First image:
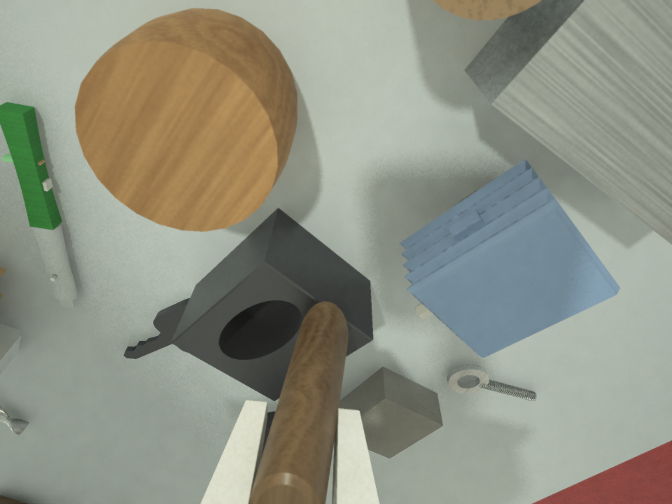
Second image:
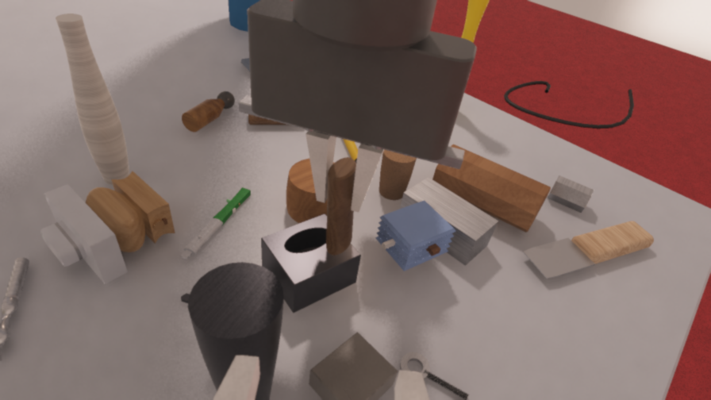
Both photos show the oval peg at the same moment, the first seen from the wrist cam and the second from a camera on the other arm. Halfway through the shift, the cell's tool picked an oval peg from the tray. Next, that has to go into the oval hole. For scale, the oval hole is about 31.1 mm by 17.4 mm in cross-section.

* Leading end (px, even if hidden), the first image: x=323, y=338
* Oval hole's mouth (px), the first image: x=259, y=331
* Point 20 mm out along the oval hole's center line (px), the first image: x=245, y=392
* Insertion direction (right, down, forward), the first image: [0.04, -0.60, 0.80]
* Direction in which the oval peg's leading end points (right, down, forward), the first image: [0.13, -0.47, 0.87]
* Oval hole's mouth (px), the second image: x=308, y=239
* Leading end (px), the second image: x=339, y=242
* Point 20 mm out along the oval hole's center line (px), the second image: x=309, y=215
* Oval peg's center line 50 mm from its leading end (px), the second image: x=342, y=167
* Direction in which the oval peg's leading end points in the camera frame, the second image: [-0.05, 0.85, 0.52]
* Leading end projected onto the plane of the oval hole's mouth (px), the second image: x=339, y=245
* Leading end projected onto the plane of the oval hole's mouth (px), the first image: x=324, y=331

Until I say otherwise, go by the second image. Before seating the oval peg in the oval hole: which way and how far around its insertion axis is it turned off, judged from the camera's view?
counterclockwise 39°

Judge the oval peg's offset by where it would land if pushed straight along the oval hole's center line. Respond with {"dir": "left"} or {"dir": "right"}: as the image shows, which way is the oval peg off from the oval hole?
{"dir": "right"}

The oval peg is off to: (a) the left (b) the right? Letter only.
b

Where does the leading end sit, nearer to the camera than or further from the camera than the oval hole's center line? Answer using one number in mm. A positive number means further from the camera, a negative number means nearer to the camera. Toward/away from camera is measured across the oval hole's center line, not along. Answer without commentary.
-2.4

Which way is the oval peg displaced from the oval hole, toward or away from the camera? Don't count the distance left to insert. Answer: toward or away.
toward

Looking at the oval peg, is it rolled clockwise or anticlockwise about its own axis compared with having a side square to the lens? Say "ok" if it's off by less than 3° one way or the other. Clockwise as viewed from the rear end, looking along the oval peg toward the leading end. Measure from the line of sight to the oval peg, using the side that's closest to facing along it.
Clockwise

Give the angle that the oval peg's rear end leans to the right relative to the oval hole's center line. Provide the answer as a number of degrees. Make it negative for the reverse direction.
-4

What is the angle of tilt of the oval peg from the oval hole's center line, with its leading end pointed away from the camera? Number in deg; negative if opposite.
-9

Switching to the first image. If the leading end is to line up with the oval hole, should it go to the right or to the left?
Left
